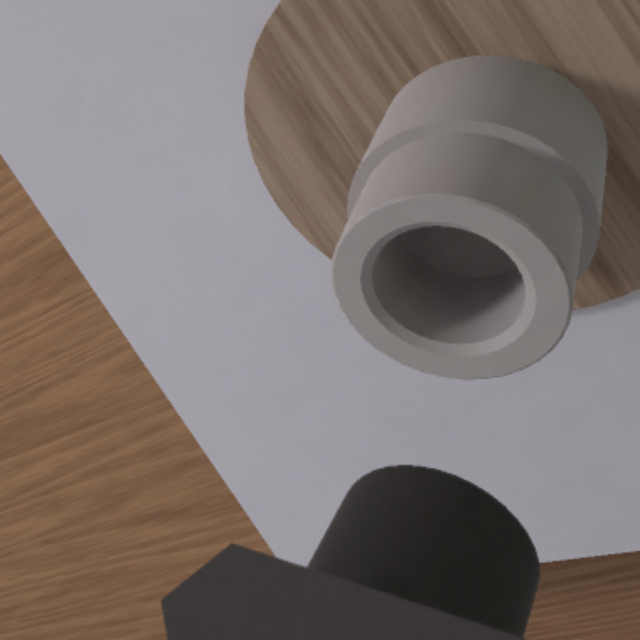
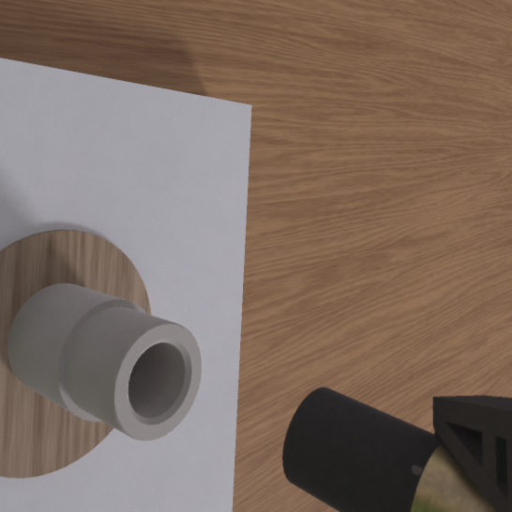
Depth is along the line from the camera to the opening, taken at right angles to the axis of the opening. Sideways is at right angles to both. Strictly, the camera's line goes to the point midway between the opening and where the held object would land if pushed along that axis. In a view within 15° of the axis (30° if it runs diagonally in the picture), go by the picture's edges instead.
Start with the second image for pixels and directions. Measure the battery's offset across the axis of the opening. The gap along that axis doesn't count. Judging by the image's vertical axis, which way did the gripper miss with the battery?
Up
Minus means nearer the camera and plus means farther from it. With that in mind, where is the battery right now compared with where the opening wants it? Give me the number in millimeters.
-5.5 mm
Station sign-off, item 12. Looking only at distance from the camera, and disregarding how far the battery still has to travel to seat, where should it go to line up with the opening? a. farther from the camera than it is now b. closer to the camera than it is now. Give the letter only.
a
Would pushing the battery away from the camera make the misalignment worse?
No
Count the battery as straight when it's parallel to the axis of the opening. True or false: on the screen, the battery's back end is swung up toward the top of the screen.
False
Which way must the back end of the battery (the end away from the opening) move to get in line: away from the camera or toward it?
Toward it
